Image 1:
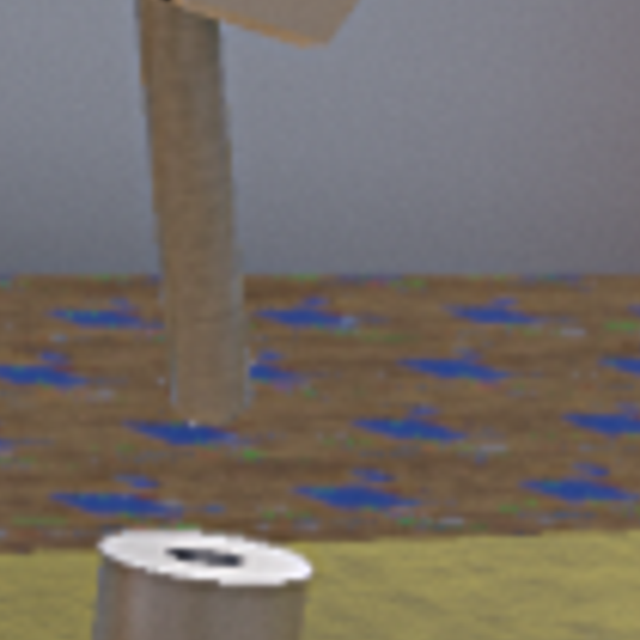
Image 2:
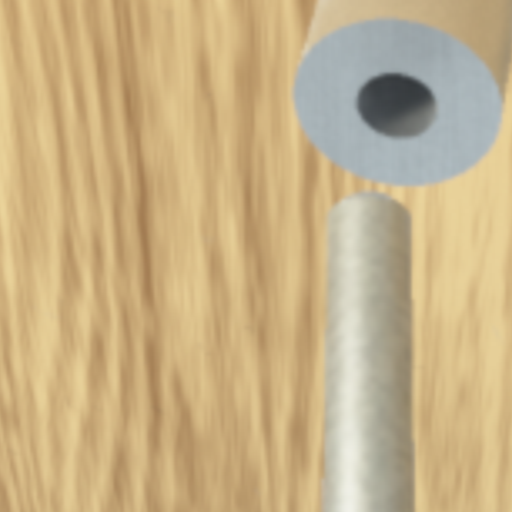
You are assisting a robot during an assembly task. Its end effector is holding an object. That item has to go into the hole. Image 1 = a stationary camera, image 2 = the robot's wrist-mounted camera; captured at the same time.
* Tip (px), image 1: (213, 415)
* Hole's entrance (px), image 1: (205, 556)
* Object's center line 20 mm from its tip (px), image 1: (196, 227)
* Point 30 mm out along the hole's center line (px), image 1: (240, 250)
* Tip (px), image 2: (369, 204)
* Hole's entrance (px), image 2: (397, 106)
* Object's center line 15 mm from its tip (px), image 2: (369, 352)
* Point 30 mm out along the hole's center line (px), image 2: (345, 325)
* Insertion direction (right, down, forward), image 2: [0.16, -0.73, 0.66]
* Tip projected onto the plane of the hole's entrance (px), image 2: (391, 110)
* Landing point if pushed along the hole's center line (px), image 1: (197, 555)
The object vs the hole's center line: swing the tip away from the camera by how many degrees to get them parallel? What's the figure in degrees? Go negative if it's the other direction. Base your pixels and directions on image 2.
17.1
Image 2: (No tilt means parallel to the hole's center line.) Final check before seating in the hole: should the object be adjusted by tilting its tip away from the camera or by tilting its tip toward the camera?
It should be adjusted by tilting its tip 17.1° away from the camera.
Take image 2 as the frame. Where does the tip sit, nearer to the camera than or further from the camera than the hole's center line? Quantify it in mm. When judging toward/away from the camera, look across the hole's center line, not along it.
0.7 mm further
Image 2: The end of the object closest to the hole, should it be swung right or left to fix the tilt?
It should be swung right.
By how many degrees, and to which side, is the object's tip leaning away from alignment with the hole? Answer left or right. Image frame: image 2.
11.5 degrees, left
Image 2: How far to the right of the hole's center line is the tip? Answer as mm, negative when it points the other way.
-0.4
